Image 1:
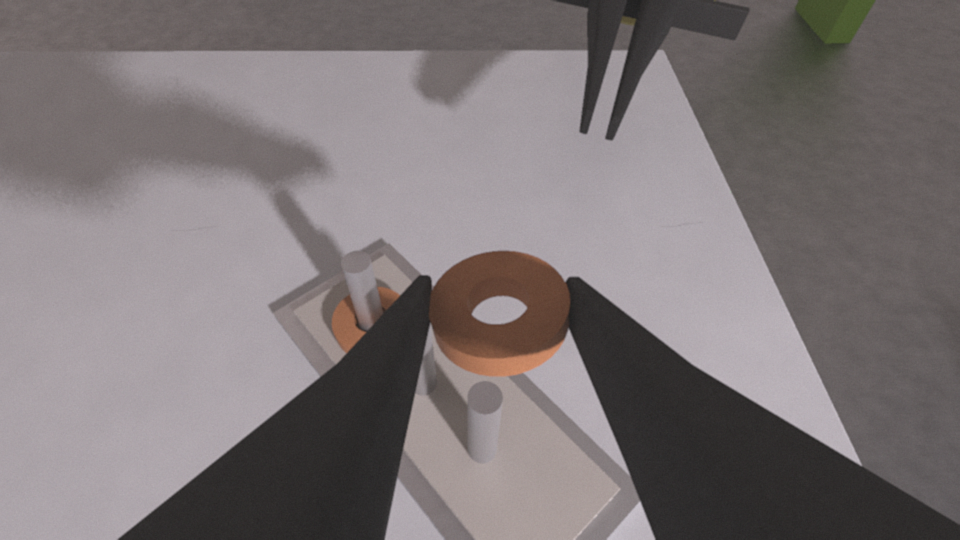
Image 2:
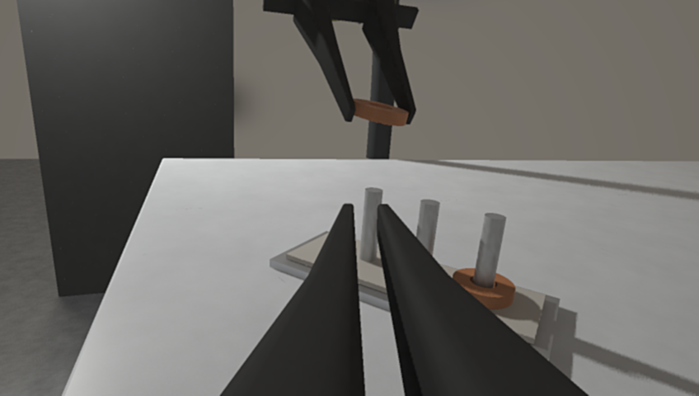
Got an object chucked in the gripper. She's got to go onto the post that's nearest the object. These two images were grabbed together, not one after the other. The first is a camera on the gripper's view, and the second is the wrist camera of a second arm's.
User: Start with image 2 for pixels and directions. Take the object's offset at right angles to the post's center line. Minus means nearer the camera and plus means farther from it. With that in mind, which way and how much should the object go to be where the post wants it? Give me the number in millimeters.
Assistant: +2.1 mm
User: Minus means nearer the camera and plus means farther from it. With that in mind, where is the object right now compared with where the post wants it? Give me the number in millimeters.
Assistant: -2.1 mm
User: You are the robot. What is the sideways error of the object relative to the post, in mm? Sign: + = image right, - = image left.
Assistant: -2.4 mm
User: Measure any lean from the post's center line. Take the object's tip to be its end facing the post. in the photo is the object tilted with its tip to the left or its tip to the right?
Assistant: left
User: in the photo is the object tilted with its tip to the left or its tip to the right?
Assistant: left
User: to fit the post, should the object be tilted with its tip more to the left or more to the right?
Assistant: right
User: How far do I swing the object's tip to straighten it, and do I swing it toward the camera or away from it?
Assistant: 3°, toward the camera
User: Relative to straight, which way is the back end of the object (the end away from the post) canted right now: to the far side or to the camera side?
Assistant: Camera side
